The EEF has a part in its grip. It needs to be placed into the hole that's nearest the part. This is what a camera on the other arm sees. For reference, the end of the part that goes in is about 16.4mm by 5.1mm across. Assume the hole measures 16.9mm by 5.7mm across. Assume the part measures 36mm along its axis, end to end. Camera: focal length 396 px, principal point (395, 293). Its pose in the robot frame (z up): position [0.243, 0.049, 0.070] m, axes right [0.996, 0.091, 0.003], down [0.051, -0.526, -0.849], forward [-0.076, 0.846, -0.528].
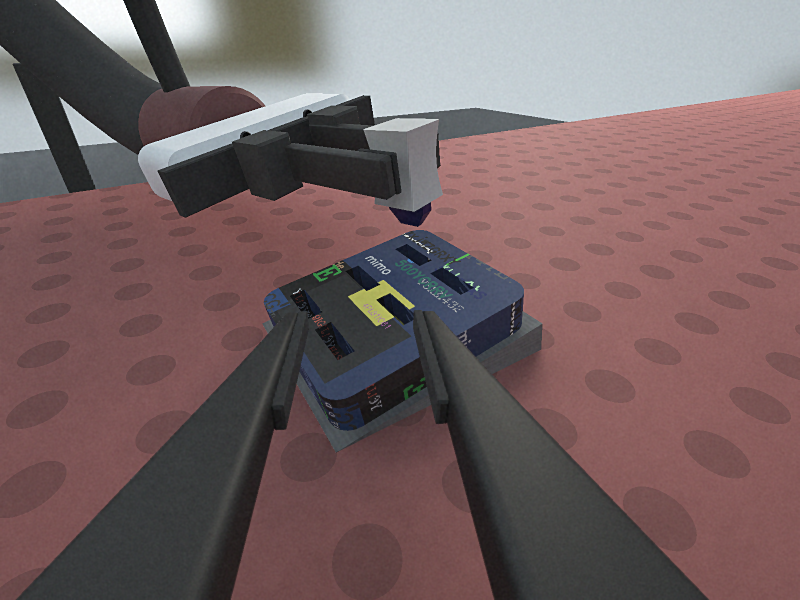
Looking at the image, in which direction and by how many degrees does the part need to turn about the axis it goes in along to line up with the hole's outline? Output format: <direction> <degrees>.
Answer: clockwise 18
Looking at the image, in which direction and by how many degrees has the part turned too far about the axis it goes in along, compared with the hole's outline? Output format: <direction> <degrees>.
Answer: counterclockwise 18
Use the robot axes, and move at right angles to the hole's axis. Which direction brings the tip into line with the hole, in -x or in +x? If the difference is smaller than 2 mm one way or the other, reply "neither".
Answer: neither
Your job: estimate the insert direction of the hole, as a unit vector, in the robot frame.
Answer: [0.13, 0.10, -0.99]
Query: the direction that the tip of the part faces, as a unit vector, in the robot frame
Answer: [0.12, 0.03, -0.99]
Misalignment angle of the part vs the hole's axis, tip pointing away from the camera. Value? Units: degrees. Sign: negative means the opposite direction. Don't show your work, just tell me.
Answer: -4
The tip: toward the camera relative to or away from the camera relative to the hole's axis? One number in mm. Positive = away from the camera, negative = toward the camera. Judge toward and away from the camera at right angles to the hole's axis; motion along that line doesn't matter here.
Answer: 6.6
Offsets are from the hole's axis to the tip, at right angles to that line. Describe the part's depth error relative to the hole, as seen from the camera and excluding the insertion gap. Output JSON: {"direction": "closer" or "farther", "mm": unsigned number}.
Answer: {"direction": "farther", "mm": 6.6}
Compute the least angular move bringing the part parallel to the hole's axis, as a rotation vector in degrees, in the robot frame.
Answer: [4, -1, 0]
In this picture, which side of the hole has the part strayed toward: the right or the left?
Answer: It has strayed toward the right.
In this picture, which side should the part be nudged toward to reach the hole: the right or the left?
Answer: It should be nudged toward the left.
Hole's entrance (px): (412, 254)
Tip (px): (411, 223)
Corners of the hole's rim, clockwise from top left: (395, 249), (406, 243), (431, 260), (419, 266)
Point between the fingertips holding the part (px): (415, 164)
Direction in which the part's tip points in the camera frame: [0.12, 0.83, 0.54]
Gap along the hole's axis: 9.7 mm
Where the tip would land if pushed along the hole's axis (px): (413, 245)
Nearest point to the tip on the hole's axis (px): (410, 232)
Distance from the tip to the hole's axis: 6.7 mm
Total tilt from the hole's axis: 4 degrees
